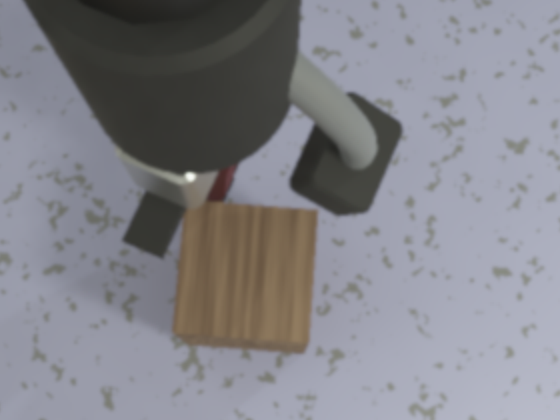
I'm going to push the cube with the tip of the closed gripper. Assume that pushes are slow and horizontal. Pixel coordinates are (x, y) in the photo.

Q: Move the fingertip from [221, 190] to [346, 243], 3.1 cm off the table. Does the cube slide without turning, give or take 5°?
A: No
